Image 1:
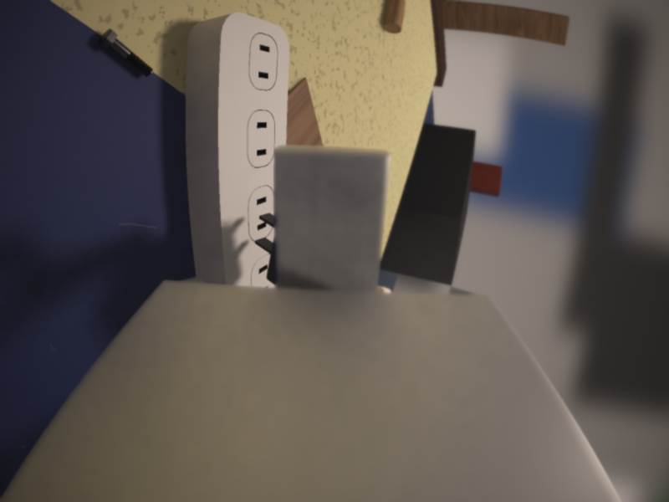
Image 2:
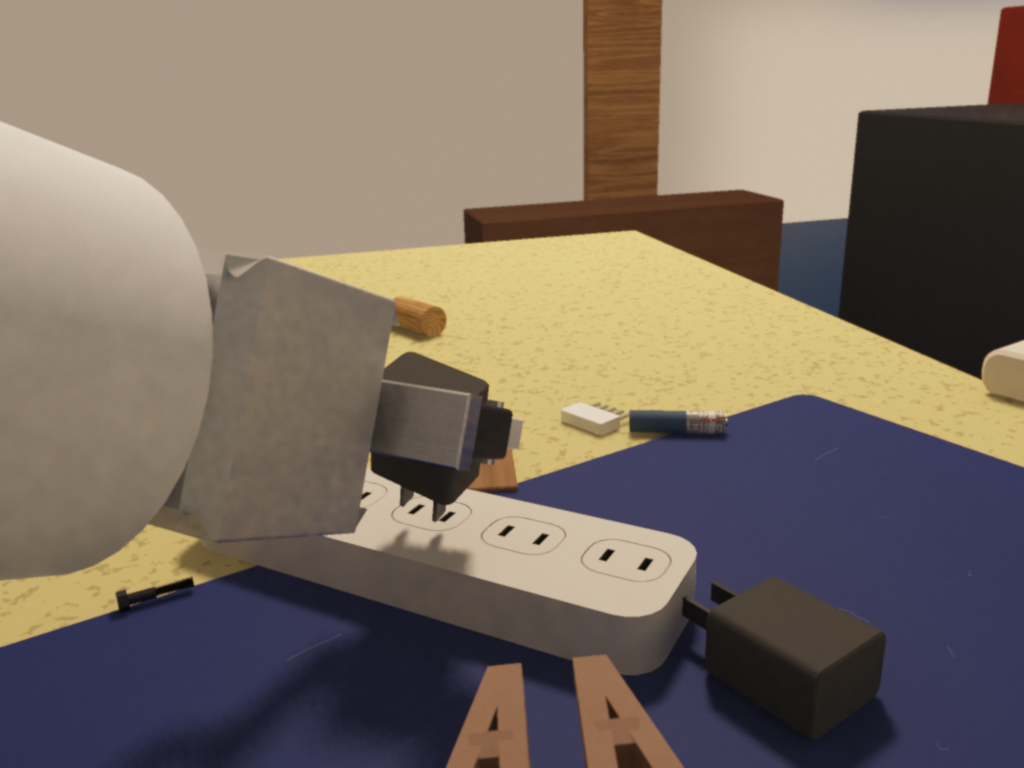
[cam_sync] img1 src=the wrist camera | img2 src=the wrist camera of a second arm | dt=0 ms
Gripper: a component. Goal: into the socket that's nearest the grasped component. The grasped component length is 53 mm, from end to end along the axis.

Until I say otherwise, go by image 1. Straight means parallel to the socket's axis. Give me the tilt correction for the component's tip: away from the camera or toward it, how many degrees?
Toward the camera, 3.9°
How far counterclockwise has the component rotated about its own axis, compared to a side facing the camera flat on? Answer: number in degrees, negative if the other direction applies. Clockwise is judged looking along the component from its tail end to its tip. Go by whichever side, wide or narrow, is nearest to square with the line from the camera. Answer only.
35.3
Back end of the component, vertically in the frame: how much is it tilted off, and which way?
16.6°, down
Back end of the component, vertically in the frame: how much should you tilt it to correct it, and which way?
16.6°, up
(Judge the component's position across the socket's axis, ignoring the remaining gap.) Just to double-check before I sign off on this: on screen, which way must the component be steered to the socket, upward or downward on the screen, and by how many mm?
Upward, 6.5 mm
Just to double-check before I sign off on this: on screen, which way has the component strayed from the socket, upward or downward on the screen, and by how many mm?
Downward, 6.5 mm
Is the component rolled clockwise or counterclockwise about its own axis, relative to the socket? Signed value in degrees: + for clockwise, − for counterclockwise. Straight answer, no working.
-0.5
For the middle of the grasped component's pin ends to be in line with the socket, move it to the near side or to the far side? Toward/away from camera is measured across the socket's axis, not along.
far side
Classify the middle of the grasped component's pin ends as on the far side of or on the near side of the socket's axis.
near side
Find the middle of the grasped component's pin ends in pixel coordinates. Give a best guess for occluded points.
(261, 227)
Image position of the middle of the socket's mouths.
(261, 213)
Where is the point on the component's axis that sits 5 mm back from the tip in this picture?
(268, 232)
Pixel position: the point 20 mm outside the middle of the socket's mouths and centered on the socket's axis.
(297, 220)
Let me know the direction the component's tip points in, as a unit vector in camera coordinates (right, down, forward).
[-0.78, -0.47, 0.41]
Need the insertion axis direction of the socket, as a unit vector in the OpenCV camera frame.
[-0.90, -0.20, 0.38]
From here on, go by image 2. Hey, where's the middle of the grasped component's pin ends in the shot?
(422, 509)
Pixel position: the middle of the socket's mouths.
(431, 512)
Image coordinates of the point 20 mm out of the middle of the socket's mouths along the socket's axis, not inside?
(428, 460)
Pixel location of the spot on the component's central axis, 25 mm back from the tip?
(426, 451)
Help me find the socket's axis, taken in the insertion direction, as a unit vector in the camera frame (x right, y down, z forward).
[0.03, 0.94, 0.34]
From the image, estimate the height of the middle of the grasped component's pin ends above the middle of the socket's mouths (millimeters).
6.8
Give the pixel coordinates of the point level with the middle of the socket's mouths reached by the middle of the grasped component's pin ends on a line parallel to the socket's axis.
(423, 527)
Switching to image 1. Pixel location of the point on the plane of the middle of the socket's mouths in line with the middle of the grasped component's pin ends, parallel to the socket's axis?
(249, 225)
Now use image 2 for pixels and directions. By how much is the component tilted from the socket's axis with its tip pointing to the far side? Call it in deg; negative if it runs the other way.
16.0
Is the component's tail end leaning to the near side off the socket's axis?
yes
